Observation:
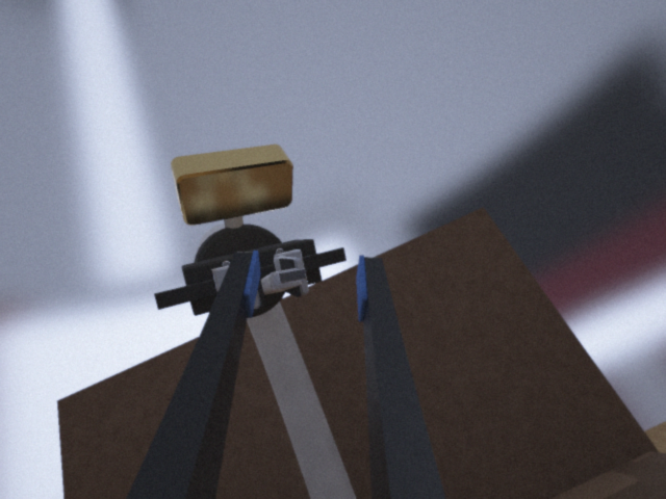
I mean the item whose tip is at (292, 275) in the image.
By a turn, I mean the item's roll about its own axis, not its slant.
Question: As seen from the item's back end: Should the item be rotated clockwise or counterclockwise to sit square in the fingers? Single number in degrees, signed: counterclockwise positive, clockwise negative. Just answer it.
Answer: -4.4
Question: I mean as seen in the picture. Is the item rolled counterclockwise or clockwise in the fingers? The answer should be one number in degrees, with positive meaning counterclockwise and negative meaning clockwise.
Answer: -4.4
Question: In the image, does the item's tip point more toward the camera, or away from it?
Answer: toward
